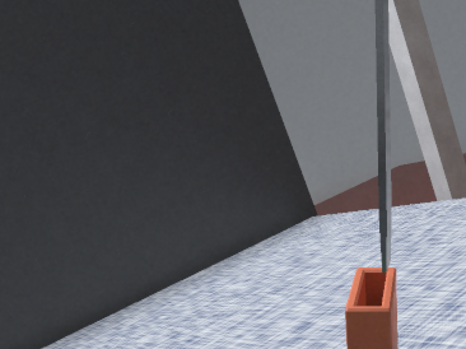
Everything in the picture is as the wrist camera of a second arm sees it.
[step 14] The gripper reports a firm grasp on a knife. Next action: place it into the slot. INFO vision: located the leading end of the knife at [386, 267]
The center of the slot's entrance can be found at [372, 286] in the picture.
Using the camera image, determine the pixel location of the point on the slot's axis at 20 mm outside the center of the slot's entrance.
[368, 174]
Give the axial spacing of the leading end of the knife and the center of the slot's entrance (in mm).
3.6 mm
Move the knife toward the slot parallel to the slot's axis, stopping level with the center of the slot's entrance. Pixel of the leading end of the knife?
[387, 286]
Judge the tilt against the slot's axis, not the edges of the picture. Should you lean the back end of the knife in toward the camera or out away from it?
toward
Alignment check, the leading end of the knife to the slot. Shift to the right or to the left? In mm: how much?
Left, 2.6 mm
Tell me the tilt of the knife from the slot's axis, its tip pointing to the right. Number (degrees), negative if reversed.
-1
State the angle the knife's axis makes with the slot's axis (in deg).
12°
